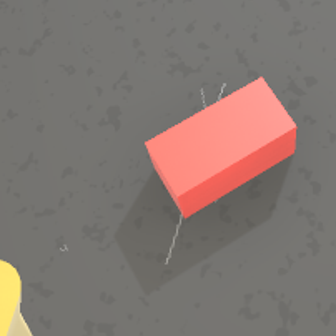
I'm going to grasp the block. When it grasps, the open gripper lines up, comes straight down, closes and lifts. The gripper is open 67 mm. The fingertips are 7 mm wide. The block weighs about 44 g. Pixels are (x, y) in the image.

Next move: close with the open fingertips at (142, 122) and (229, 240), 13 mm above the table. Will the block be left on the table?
No.
